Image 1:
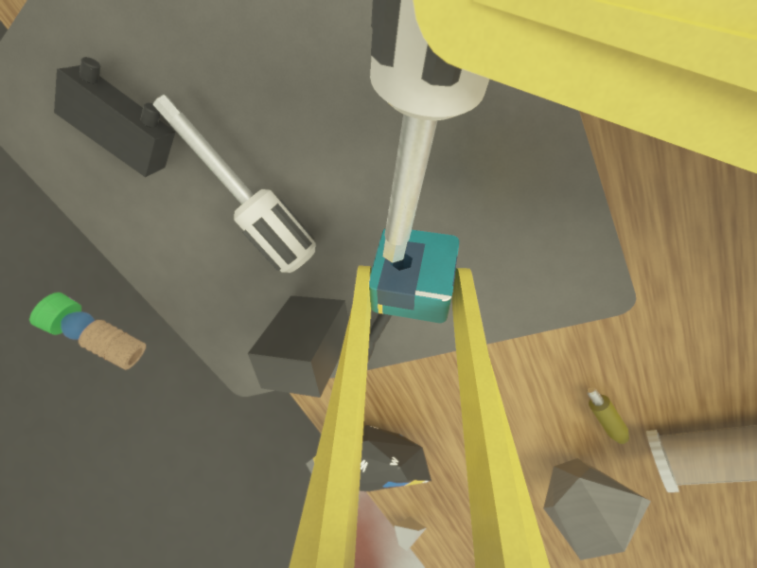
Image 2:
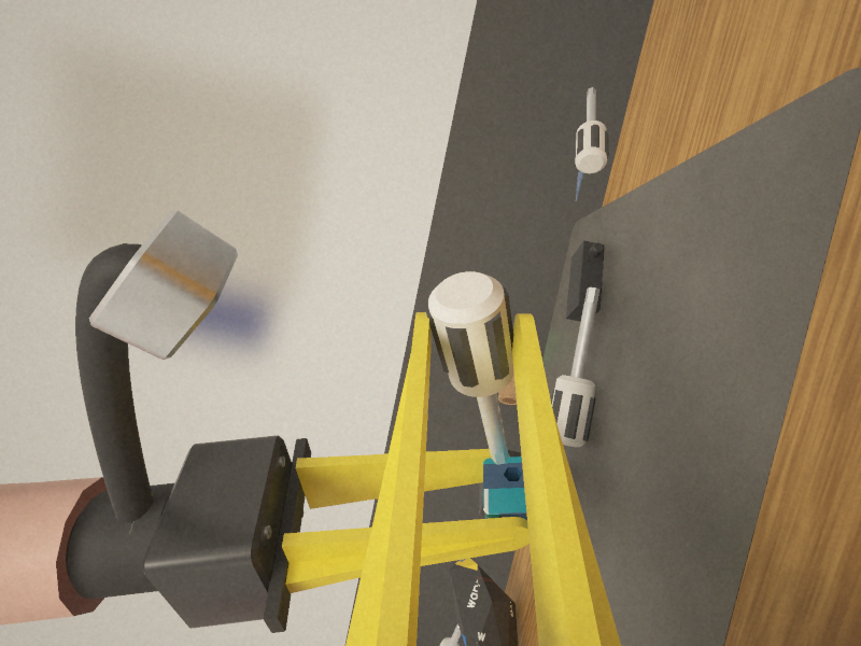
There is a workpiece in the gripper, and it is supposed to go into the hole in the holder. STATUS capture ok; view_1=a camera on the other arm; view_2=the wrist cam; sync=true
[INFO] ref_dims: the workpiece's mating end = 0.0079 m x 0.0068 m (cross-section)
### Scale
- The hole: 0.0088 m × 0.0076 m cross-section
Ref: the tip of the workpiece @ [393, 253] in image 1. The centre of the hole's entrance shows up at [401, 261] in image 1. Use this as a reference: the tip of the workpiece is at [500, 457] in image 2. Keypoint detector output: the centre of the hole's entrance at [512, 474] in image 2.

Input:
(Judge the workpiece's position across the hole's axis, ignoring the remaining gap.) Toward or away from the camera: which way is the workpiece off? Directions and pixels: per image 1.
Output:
Toward the camera

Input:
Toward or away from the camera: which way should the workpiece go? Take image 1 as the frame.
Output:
Away from the camera

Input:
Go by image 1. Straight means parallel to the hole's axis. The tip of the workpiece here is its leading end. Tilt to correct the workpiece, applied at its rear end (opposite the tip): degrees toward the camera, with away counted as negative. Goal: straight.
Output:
-3°

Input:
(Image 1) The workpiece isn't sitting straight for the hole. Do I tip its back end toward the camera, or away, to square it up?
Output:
Away

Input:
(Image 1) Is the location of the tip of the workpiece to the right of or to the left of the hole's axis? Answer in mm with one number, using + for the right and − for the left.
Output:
-3

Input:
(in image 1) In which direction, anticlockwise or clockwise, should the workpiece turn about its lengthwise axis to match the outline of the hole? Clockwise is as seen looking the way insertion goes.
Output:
Clockwise

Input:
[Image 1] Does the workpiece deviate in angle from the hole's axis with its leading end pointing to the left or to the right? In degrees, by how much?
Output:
7 degrees left

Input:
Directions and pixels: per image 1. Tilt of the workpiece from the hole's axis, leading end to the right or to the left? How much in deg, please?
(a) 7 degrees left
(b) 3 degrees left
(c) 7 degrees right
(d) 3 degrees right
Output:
a
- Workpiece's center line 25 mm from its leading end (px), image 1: [403, 202]
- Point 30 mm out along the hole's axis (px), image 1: [402, 200]
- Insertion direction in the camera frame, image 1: [0.04, 0.57, 0.82]
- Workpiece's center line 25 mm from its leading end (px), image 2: [493, 426]
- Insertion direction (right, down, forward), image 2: [0.18, 0.80, 0.57]
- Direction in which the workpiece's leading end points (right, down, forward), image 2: [0.21, 0.72, 0.66]
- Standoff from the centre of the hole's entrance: 10 mm
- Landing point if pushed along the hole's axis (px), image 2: [502, 471]
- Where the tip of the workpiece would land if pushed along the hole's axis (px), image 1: [393, 270]
